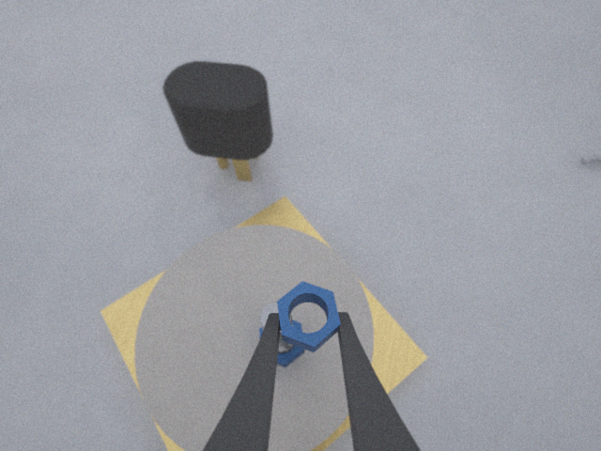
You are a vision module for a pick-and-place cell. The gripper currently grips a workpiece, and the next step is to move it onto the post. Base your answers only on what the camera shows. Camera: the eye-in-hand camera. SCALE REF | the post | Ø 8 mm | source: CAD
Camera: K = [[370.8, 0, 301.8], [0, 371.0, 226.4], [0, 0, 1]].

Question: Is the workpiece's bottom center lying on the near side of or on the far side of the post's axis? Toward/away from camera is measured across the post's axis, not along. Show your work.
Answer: Bottom at (307, 320), post at (275, 316)
Gap along the axis ≈ 2.5 mm
Pushed straight on, it lands at (308, 323)
Its miss has a component of 12.1 px to the near side
Scale that way ≈ 4.11 px/mm
Offset = 12.1 / 4.11 = 2.9 mm
Answer: near side
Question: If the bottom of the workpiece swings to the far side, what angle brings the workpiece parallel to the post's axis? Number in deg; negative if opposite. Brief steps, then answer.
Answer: If it were straight, the workpiece would be seen about 15° from end-on
It's seen about 15° from end-on
Its top leans 15 - 15 = 0°
Answer: 0
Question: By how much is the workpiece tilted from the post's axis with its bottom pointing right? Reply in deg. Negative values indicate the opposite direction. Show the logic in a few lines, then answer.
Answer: Bottom at (307, 320)
10 mm back along its center line: (308, 308)
If it were straight, that would be at (307, 308)
The difference has a component of 0.4 px right
At about 4.73 px/mm, that's 0.4 / 4.73 = 0.1 mm
Its top leans asin(0.1 / 10) = 1° that way, so its bottom points left
Answer: -1
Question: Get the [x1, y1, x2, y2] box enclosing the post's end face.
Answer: [259, 301, 291, 332]
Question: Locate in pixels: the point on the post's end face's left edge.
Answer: (259, 319)
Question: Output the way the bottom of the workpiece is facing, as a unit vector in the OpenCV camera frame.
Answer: [0.01, 0.49, 0.87]
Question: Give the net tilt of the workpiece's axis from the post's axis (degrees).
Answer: 1°
